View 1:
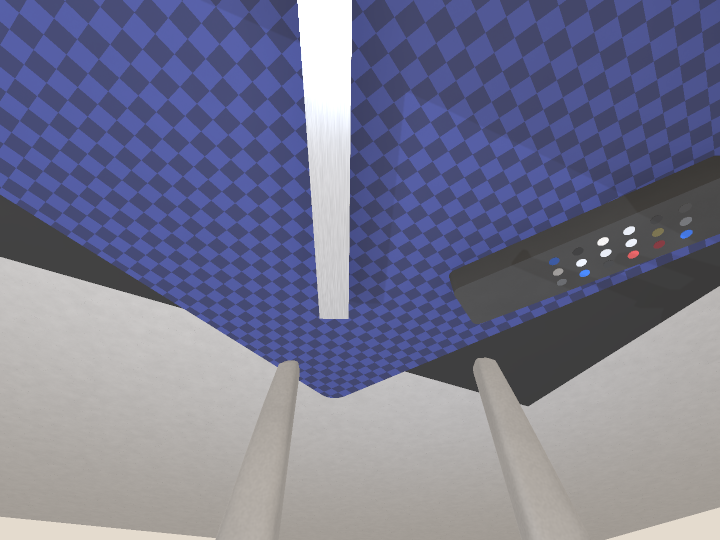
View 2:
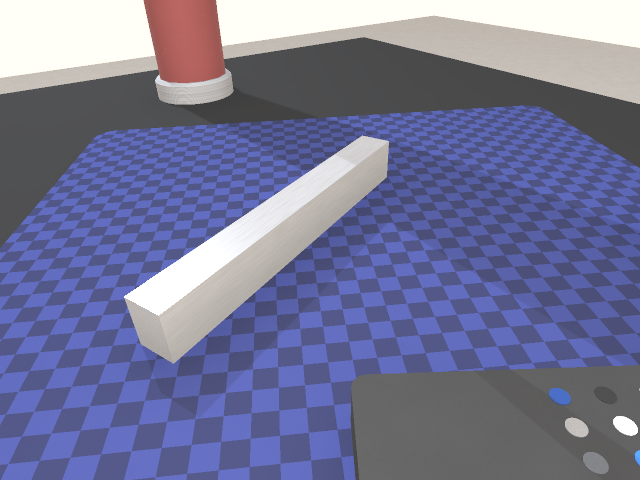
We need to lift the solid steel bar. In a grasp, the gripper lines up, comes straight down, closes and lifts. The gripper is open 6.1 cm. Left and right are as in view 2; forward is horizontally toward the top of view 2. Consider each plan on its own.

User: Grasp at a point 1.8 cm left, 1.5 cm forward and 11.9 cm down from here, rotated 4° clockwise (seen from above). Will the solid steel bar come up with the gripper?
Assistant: Yes

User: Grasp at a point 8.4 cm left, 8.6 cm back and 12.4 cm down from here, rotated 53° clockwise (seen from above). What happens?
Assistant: A finger catches its edge, and pushes it aside.

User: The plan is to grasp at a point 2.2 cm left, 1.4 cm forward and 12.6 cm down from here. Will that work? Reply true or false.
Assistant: true

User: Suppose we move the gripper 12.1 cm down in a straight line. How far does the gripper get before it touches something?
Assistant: About 11.2 cm

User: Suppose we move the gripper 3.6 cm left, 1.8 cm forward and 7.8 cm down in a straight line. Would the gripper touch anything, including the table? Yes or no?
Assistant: No
